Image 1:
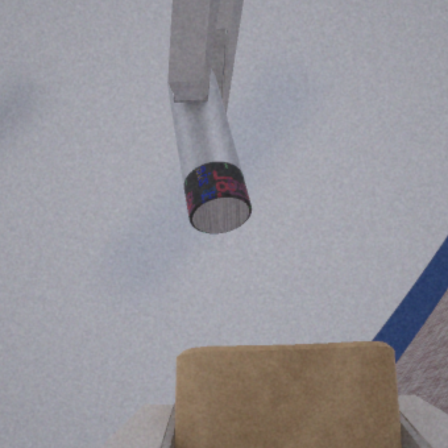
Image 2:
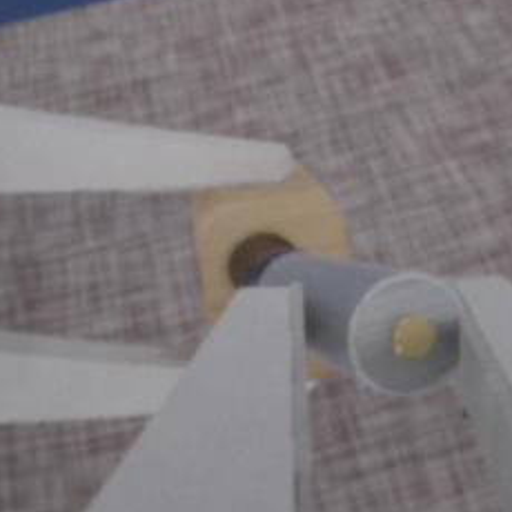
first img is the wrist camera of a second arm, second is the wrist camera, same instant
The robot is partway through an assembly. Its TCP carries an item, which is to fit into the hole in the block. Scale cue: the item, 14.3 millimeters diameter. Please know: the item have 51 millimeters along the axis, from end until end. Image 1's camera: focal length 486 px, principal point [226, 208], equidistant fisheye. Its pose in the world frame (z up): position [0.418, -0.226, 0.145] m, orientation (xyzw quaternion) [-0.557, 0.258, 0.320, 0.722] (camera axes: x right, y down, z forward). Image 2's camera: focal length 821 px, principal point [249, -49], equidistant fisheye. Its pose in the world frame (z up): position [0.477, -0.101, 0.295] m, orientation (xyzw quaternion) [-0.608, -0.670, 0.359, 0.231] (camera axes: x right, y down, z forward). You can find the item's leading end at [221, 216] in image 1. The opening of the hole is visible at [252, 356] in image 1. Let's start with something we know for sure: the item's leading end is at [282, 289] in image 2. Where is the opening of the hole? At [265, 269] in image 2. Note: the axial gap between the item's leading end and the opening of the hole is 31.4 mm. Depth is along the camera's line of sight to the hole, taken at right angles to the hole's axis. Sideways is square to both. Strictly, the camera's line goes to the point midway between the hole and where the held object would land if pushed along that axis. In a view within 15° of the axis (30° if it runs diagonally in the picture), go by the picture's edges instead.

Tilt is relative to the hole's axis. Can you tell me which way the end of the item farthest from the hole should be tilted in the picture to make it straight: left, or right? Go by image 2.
Left
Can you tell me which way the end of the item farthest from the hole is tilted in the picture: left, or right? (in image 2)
Right
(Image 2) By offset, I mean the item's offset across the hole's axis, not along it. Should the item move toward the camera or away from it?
away
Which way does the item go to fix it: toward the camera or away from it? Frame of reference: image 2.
Away from the camera, 6 mm.
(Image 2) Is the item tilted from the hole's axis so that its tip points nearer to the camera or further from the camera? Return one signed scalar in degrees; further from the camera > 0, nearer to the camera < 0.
8
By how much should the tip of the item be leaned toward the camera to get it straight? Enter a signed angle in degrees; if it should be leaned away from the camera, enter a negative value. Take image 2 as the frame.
8°
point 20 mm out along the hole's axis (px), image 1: [250, 263]
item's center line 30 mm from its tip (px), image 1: [201, 126]
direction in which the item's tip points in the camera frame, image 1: [0.18, 0.78, -0.60]
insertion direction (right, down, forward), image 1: [0.01, 0.89, -0.46]
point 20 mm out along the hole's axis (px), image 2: [277, 301]
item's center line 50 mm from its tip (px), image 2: [411, 336]
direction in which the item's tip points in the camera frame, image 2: [-0.24, 0.28, 0.93]
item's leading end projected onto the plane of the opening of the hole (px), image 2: [262, 240]
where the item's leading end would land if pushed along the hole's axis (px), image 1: [221, 357]
